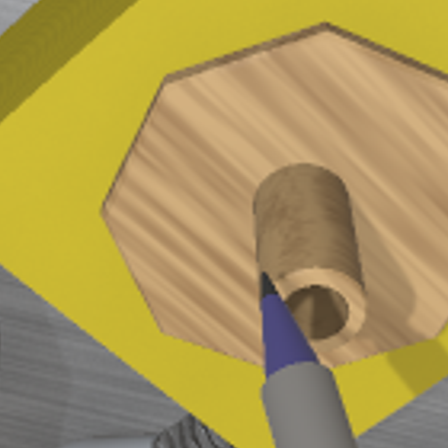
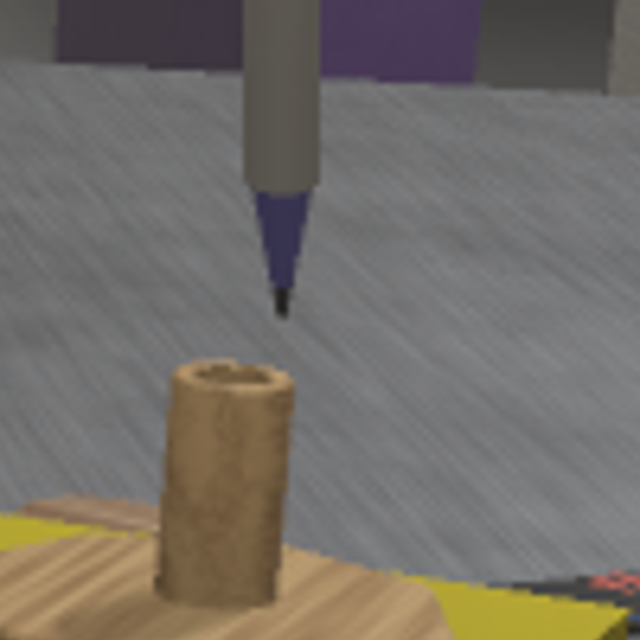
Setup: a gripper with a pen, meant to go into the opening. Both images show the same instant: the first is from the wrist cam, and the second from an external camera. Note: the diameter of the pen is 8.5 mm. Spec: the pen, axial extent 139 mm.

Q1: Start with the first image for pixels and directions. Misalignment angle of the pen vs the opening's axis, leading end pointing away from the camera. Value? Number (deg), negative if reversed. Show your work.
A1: If it were straight, the pen would be seen about 36° from end-on
It's seen about 49° from end-on
Its rear end leans 49 - 36 = 13° farther from the camera, so its leading end points closer to the camera
So: -13
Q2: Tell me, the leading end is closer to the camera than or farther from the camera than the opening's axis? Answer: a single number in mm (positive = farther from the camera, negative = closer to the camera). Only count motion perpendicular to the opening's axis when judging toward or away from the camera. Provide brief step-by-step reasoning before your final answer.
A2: The first image: leading end at [263, 274], opening at [314, 313]
The second image: leading end at [282, 318], opening at [233, 375]
Let g be the gap along the axis, d the offset away from the first image's camera, and s the offset to the right in the first image
s ≈ -5.7 mm
In the first image it looks -5.3 mm out along the axis: 0.62 g + 0.79 d + 0.02 s = -5.3
In the second image it looks 6.7 mm out along the axis: 0.98 g - 0.12 d - 0.17 s = 6.7
Solving: g = 4.6 mm, d = -10.2 mm
So: -10.2
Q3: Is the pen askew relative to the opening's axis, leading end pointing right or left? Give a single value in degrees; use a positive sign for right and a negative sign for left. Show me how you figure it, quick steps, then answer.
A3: Leading end at [263, 274]
20 mm back along its center line: [303, 406]
If it were straight, that would be at [271, 384]
The difference has a component of 29.7 px right
At about 9.23 px/mm, that's 29.7 / 9.23 = 3.2 mm
Its rear end leans asin(3.2 / 20) = 9° that way, so its leading end points left
So: -9
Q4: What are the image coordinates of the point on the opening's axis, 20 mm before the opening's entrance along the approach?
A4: [327, 420]
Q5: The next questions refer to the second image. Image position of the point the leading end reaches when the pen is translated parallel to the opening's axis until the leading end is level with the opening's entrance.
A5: [278, 358]
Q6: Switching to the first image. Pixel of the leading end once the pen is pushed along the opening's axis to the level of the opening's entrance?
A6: [261, 252]
